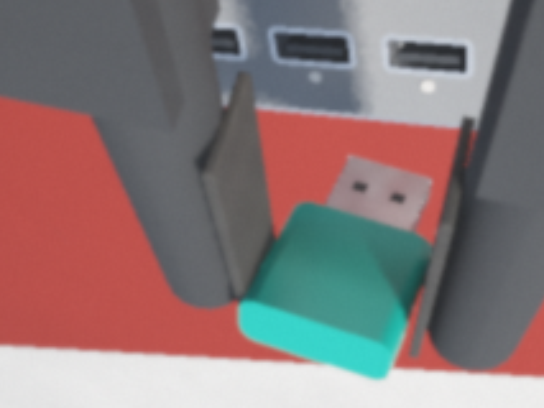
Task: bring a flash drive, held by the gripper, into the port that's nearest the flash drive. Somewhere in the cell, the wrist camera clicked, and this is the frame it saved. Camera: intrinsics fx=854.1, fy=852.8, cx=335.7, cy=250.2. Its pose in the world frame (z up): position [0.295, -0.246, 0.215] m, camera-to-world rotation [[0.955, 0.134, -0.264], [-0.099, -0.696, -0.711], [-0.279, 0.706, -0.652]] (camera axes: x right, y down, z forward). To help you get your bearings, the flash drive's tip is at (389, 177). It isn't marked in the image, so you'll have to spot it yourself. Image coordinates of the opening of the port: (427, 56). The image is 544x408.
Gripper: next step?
Swing the flash drive's rear end 3° right, pivoting on its leading end. Twist it 10° counterclockwise, as seen from its rear end. Shift the flash drive 1.0 mm left and 2.8 mm towards the camera. Then guide it straight in.
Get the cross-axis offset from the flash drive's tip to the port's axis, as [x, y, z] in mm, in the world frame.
[-0.1, 2.9, 0.0]
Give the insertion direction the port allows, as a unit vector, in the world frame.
[0.00, 0.00, -1.00]
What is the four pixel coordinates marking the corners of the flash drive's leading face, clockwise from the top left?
(350, 153), (433, 177), (428, 201), (347, 177)
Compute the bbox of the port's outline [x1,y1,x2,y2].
[386, 39, 468, 73]
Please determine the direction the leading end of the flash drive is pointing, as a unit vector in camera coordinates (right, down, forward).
[0.33, -0.69, 0.64]
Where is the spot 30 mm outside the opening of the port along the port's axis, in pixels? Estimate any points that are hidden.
(380, 181)
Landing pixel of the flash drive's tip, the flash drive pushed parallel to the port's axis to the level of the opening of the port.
(428, 72)
